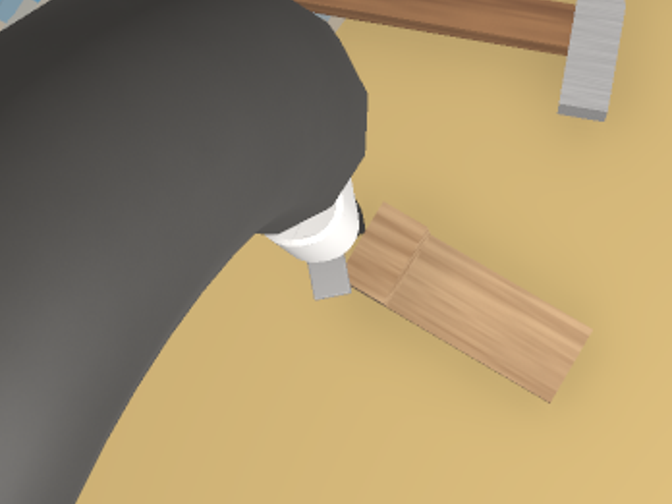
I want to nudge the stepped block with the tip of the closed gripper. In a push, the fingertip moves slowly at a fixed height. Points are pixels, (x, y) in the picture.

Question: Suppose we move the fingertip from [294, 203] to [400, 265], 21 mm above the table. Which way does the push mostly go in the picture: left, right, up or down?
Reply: right

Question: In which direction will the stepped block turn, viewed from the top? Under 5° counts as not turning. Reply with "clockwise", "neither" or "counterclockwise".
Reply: neither
